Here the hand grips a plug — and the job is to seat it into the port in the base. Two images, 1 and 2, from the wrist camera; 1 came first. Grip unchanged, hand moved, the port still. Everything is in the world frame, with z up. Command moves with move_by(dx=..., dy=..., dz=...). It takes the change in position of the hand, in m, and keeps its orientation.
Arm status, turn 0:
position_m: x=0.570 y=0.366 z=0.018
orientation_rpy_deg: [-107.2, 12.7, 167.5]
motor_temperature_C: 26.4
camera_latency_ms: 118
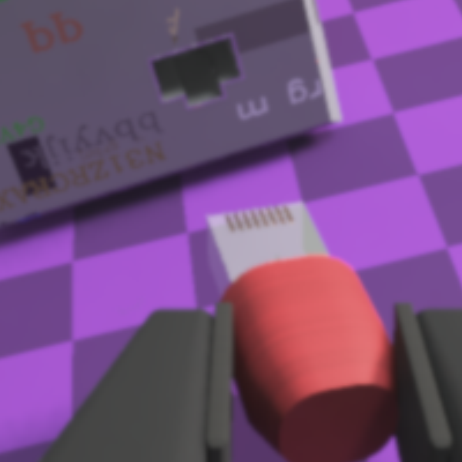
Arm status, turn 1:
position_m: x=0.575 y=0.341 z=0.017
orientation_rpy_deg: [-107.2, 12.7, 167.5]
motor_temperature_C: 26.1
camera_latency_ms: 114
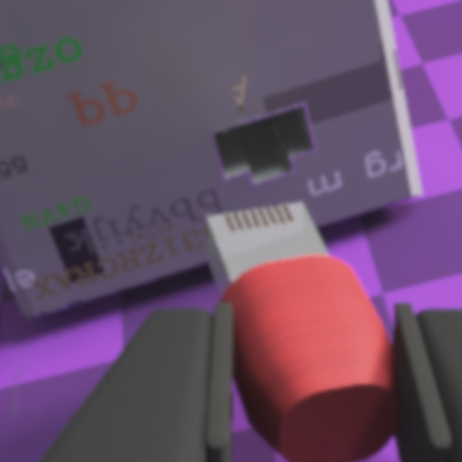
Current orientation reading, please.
[-107.2, 12.7, 167.5]

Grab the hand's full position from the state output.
x=0.575 y=0.341 z=0.017

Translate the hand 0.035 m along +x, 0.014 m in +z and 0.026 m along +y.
move_by(dx=0.035, dy=0.026, dz=0.014)
